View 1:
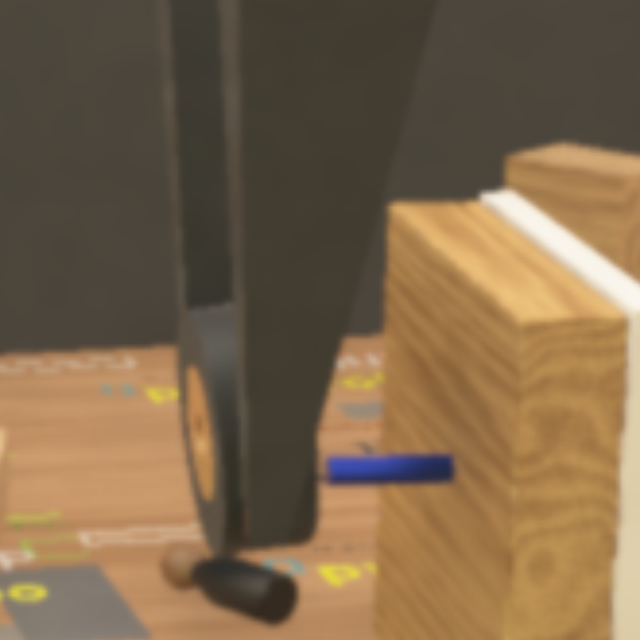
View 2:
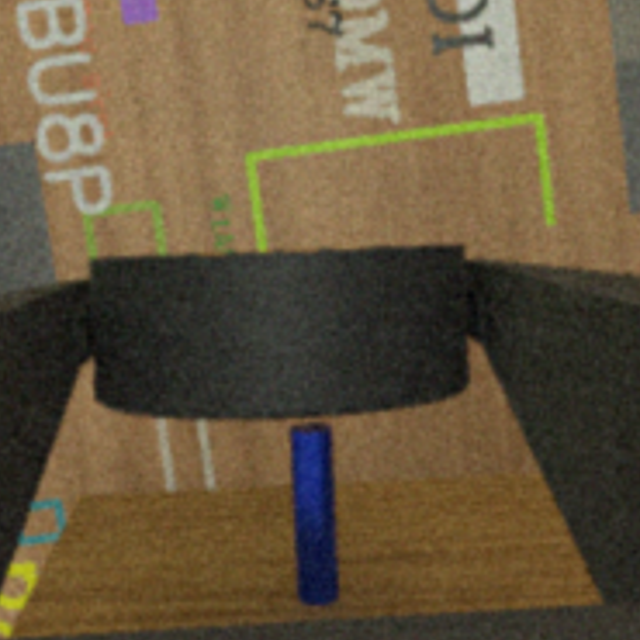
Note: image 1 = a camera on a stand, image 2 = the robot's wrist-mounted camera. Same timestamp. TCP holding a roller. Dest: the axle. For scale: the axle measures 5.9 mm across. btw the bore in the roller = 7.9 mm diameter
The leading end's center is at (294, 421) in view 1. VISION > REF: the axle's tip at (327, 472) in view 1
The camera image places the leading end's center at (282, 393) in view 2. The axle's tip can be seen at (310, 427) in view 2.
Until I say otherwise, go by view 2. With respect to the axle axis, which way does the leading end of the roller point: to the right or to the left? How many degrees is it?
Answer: 0°
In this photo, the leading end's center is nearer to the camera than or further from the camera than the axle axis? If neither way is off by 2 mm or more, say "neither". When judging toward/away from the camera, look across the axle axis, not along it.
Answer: nearer
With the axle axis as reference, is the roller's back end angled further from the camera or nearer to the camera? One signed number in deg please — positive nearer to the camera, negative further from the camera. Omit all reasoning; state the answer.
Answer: -6
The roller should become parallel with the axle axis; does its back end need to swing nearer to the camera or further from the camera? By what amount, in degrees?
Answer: nearer, 6°
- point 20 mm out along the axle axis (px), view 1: (223, 475)
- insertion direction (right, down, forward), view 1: [1.00, -0.03, 0.05]
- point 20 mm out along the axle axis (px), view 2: (304, 281)
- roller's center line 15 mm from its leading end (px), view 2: (278, 274)
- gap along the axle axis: 7.5 mm
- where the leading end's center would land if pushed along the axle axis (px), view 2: (285, 451)
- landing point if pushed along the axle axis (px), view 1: (333, 420)
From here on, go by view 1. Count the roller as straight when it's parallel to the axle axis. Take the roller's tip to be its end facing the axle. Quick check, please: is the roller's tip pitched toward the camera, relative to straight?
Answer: Yes
